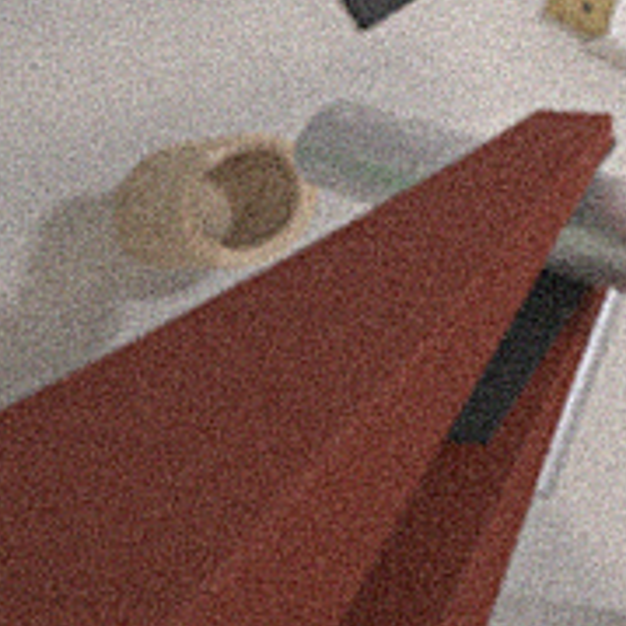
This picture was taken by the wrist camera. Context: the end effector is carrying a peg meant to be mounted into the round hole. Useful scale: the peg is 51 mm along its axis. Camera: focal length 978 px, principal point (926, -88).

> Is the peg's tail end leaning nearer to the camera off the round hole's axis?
No
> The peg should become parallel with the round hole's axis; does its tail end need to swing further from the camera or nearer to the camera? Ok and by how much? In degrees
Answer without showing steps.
5 degrees nearer
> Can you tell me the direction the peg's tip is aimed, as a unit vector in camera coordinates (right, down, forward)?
[-0.91, -0.12, 0.39]
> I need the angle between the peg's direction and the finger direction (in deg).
68
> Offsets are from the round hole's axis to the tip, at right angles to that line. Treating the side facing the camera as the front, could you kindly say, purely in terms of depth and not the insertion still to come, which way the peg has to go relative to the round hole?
Toward the back
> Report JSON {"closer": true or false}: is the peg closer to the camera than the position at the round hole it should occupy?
{"closer": true}
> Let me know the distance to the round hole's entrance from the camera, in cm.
15.5 cm
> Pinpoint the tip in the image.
(337, 143)
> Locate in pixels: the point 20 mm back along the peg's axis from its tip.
(464, 183)
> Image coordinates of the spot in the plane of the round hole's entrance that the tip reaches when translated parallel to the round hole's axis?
(220, 156)
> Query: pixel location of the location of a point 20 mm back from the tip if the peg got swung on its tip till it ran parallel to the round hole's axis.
(457, 130)
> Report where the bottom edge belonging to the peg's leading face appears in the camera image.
(326, 187)
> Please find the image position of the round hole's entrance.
(253, 198)
